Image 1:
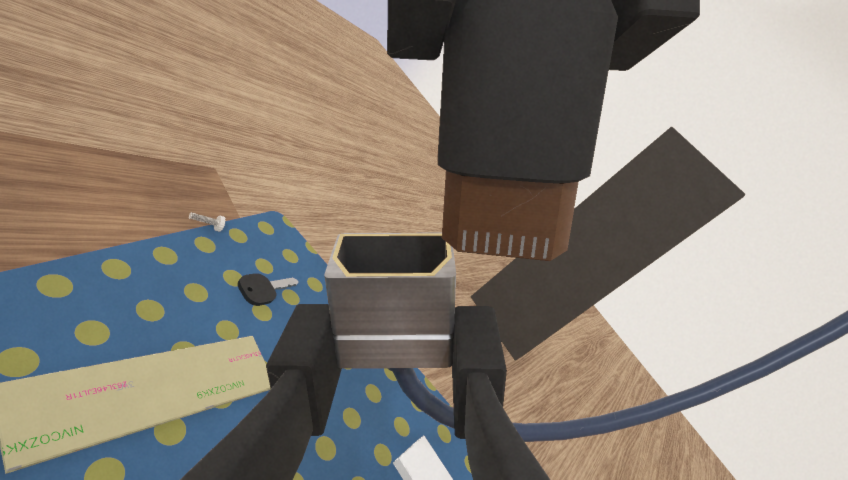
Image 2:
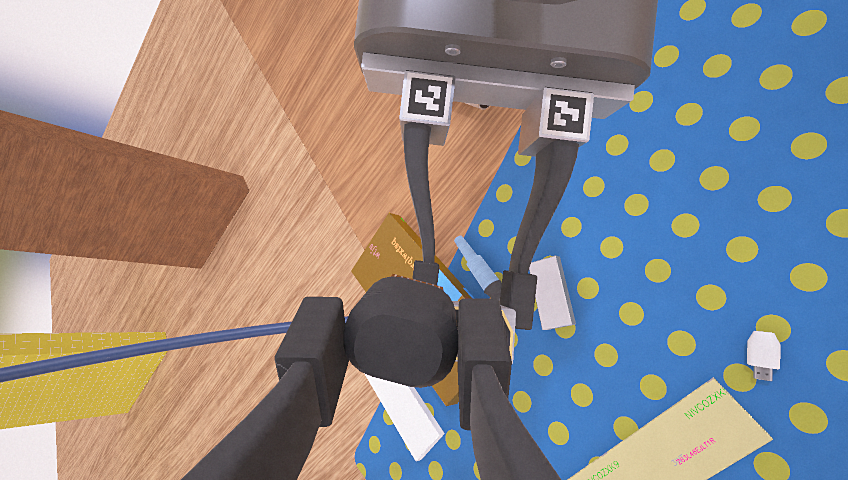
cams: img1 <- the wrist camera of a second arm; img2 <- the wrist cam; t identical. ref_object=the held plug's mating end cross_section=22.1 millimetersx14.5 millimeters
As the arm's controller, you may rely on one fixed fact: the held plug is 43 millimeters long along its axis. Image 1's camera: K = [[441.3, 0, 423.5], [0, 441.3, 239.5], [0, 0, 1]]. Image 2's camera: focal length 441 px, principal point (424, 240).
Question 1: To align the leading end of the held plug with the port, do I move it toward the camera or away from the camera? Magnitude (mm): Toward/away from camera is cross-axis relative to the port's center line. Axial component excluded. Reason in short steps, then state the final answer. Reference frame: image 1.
Tip at (503, 242), port at (392, 253)
Gap along the axis ≈ 7.5 mm
Pushed straight in, it lands at (499, 276)
Its miss has a component of 20.8 px toward the camera
Scale that way ≈ 2.74 px/mm
Offset = 20.8 / 2.74 = 7.6 mm
Answer: 7.6 mm away
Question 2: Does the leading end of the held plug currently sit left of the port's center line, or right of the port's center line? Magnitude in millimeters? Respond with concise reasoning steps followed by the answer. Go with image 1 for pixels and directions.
Tip at (503, 242), port at (392, 253)
Gap along the axis ≈ 7.5 mm
Pushed straight in, it lands at (499, 276)
Its miss has a component of 107.4 px right
Scale that way ≈ 5.06 px/mm
Offset = 107.4 / 5.06 = 21.2 mm
Answer: 21.2 mm right
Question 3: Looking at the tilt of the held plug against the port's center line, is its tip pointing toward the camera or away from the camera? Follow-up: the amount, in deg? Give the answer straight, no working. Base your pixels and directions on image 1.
10 deg toward
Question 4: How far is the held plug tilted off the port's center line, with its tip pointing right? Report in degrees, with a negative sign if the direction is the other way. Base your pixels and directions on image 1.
-2
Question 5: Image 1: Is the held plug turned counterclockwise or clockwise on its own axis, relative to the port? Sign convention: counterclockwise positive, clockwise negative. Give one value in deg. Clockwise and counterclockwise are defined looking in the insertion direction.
-10
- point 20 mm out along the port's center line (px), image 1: (388, 160)
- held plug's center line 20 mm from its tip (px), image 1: (515, 129)
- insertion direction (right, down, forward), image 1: [0.00, 0.87, 0.49]
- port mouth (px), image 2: (475, 334)
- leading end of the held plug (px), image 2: (411, 303)
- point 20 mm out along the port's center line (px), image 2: (485, 344)
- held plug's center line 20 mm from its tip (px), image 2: (406, 320)
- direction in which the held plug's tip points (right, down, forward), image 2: [0.04, -0.09, 1.00]
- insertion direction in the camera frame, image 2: [-0.02, 0.08, 1.00]
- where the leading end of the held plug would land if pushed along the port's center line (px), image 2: (411, 301)
